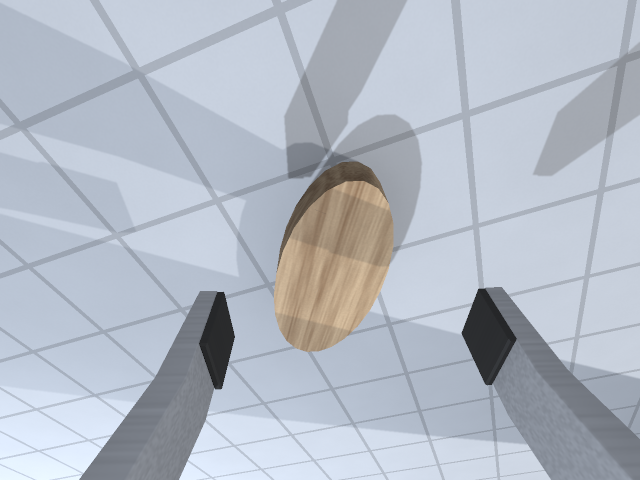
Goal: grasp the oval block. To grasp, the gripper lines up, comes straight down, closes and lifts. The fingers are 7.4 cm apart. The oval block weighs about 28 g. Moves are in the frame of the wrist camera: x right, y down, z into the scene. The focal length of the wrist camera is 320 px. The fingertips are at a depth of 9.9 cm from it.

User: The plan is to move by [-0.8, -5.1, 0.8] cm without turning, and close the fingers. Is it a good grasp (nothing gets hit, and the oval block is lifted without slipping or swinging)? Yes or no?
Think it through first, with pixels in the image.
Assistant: Open fingertips: [211, 156] and [433, 154]
Their height above the table: 0.5 cm
Way in: clear.
The fingers overlap it by 1.1 cm from their tips.
They meet a corner or a slope.
That's too steep for friction to hold.
Answer: No

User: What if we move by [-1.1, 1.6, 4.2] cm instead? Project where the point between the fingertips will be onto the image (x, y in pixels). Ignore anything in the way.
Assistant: [315, 328]
